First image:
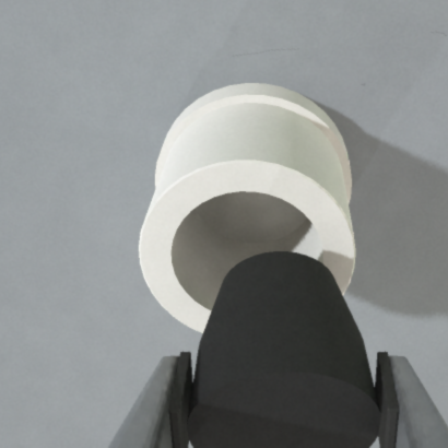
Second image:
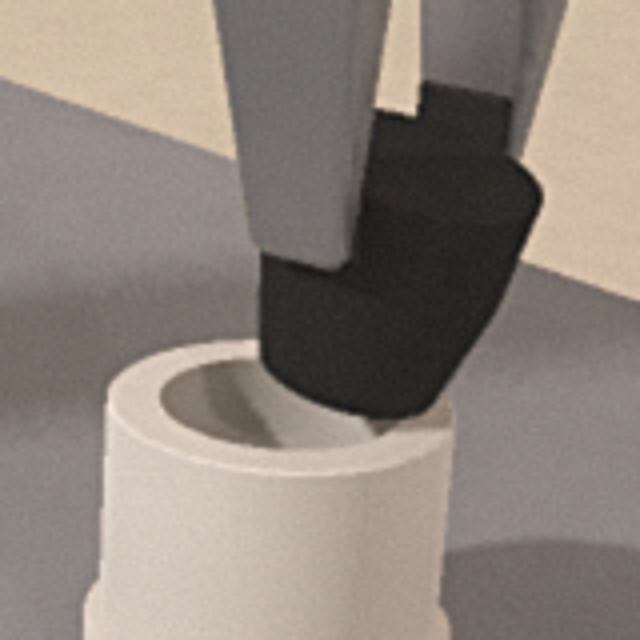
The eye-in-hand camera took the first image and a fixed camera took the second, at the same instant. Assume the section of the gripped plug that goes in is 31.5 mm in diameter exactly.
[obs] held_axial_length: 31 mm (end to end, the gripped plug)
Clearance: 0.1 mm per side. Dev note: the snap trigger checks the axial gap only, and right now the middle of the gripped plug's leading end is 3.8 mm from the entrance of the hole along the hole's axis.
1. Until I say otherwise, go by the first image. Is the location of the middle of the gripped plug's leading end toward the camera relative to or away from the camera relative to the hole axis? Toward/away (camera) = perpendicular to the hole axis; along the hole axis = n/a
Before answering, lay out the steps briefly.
The first image: leading end at (278, 291), hole at (247, 258)
The second image: leading end at (346, 372), hole at (280, 401)
Let g be the gap along the axis, d the offset away from the first image's camera, and s the offset to the right in the first image
s ≈ 6.9 mm
In the first image it looks 6.3 mm out along the axis: 0.56 g + 0.83 d - 0.04 s = 6.3
In the second image it looks 4.4 mm out along the axis: 0.93 g - 0.22 d + 0.31 s = 4.4
Solving: g = 3.7 mm, d = 5.4 mm
Answer: Away
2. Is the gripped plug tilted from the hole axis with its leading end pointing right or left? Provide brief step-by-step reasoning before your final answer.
Leading end at (278, 291)
30 mm back along its center line: (284, 426)
If it were straight, that would be at (277, 401)
The difference has a component of 8.8 px right
At about 5.91 px/mm, that's 8.8 / 5.91 = 1.5 mm
Its back end leans asin(1.5 / 30) = 3° that way, so its leading end points left
Answer: Left
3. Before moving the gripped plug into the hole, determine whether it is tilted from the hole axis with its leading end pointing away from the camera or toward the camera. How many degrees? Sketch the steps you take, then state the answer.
If it were straight, the gripped plug would be seen about 37° from end-on
It's seen about 49° from end-on
Its back end leans 49 - 37 = 12° away from the camera, so its leading end points toward the camera
Answer: Toward, 12°
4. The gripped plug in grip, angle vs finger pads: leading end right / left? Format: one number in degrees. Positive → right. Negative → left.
-2
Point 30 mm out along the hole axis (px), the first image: (238, 359)
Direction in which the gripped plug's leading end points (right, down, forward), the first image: [-0.04, -0.61, 0.79]
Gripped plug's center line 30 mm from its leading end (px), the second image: (413, 165)
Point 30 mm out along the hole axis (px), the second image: (295, 181)
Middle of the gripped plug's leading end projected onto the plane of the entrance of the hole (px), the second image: (344, 399)
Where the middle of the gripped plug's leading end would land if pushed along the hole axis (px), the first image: (279, 281)
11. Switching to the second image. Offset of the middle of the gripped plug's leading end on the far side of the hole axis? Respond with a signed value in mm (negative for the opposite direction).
2.6
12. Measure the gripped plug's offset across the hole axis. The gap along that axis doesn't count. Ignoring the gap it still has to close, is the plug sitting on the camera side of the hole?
No
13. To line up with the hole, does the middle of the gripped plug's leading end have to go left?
Yes
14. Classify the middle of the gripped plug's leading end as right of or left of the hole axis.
Right
